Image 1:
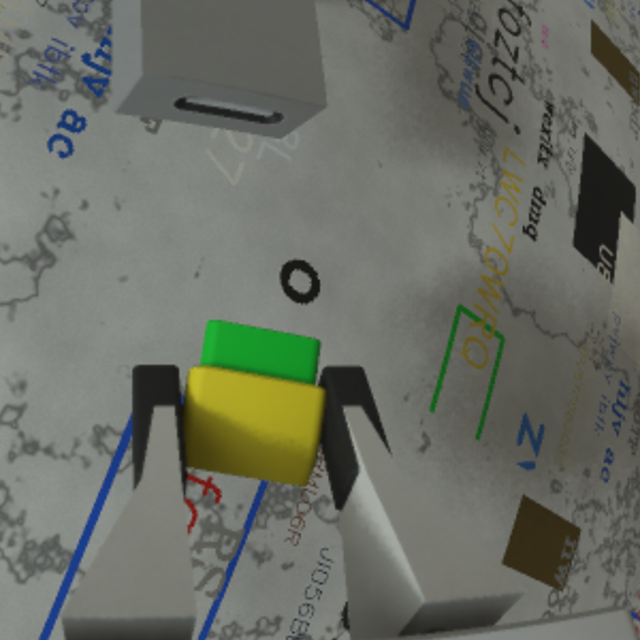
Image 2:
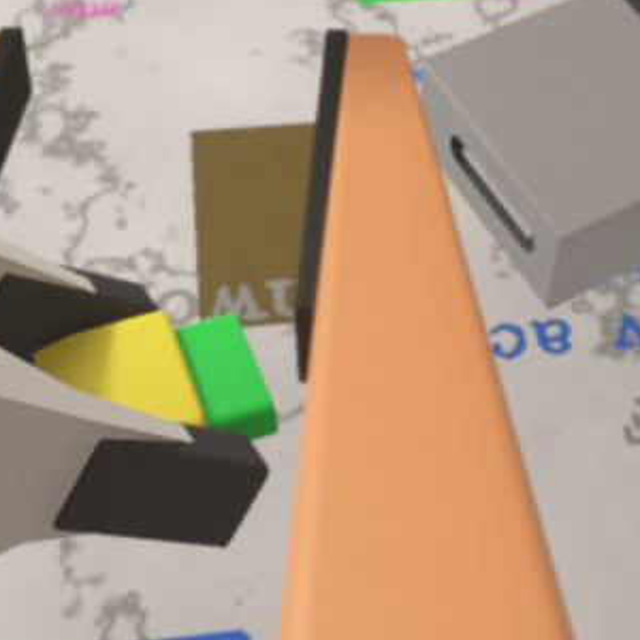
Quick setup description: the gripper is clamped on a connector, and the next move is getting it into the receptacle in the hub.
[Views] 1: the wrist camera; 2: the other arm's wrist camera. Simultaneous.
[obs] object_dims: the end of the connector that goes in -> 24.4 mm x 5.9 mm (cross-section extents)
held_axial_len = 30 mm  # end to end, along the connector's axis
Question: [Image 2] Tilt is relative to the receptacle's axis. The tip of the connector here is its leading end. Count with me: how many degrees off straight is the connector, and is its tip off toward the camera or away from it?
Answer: 5 degrees, toward the camera.
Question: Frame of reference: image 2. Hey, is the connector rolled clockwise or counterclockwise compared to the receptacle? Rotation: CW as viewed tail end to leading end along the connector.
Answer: counterclockwise
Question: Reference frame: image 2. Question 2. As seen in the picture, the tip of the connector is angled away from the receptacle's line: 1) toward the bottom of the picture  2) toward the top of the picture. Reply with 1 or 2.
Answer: 1
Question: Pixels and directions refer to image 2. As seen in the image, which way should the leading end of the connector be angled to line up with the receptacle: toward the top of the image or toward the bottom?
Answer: top
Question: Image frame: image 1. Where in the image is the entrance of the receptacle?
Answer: (230, 110)
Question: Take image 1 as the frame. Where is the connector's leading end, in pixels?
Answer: (264, 331)
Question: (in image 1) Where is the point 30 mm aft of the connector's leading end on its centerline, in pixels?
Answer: (242, 475)
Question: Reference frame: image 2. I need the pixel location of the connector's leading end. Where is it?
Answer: (255, 370)
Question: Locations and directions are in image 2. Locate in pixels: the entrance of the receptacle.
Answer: (491, 193)
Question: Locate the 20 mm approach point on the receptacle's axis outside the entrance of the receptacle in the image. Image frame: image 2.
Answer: (382, 242)
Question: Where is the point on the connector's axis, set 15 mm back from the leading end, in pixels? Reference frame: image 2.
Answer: (155, 399)
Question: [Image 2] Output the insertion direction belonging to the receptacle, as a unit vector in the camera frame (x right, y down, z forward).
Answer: [0.85, -0.35, 0.39]
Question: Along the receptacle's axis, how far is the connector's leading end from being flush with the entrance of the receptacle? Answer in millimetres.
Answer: 46.2 mm
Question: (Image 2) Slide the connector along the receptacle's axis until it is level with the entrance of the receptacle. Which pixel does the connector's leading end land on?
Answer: (516, 246)
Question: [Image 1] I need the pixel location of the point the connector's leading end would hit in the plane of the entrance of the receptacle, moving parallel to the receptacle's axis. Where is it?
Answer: (255, 124)
